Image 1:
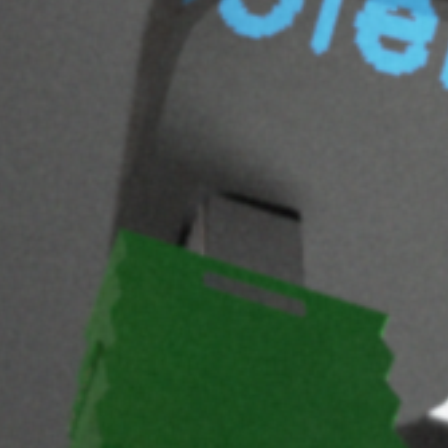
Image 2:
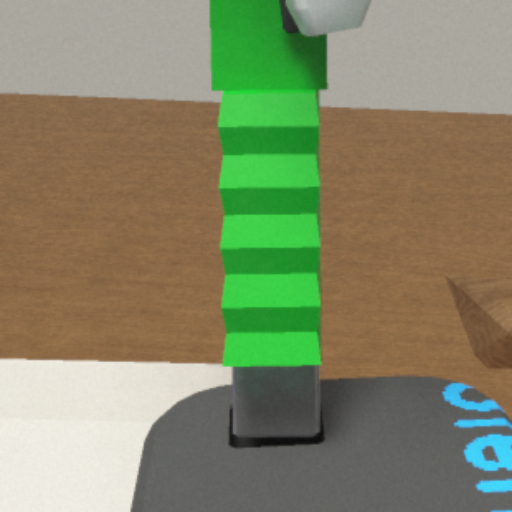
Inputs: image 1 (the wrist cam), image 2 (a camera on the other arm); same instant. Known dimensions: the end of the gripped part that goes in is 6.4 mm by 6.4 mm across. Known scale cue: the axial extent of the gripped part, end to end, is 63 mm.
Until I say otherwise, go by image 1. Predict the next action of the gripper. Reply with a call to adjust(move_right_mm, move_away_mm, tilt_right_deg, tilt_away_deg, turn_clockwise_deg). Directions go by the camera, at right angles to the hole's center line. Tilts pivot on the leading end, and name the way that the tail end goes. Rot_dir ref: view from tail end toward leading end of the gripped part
adjust(-0.2, 0.1, 0, 0, -3)
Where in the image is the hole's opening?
(234, 249)
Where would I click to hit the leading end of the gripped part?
(237, 253)
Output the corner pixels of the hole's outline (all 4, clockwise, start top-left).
(193, 182), (305, 210), (274, 317), (163, 288)
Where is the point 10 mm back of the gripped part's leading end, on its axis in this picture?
(236, 345)
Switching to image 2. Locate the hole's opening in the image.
(276, 421)
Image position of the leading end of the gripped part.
(277, 416)
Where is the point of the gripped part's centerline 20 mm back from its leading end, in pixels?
(274, 161)
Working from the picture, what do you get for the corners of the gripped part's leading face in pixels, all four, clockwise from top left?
(239, 396), (319, 395), (319, 437), (232, 439)
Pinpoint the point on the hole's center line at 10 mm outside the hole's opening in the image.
(274, 296)
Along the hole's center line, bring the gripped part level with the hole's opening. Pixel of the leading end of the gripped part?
(277, 422)
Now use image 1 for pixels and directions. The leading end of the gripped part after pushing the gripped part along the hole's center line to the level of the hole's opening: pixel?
(237, 248)
